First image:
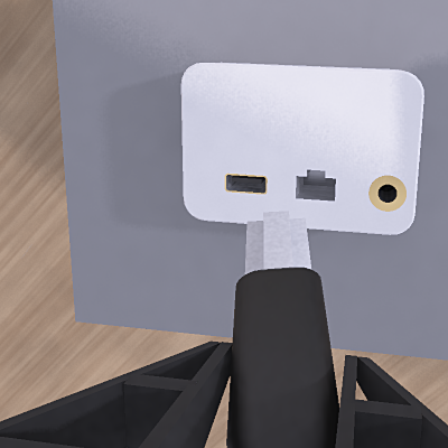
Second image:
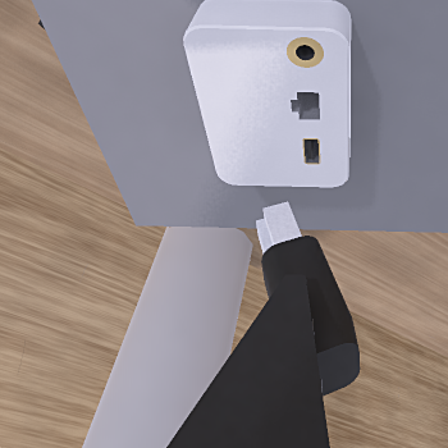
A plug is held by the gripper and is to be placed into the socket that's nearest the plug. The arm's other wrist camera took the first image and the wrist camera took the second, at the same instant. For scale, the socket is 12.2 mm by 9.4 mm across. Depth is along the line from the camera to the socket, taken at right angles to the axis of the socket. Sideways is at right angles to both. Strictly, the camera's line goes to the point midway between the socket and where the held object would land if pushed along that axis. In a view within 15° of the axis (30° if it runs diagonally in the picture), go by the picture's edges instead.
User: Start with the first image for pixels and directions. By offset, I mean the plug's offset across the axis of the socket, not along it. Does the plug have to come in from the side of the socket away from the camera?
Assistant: No
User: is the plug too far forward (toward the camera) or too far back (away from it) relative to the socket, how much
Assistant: too far forward, 2.7 mm
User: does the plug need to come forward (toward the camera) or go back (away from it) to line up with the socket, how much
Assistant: back, 2.7 mm
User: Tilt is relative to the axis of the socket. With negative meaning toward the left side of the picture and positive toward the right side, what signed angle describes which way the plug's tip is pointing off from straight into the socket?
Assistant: -22°
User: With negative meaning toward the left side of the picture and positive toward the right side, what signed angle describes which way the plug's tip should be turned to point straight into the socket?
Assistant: +22°
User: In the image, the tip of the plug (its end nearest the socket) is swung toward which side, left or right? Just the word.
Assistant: left
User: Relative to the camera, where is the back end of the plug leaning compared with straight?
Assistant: Away from the camera
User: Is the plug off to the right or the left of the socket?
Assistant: It's off to the left.
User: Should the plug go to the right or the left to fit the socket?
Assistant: It should go to the right.
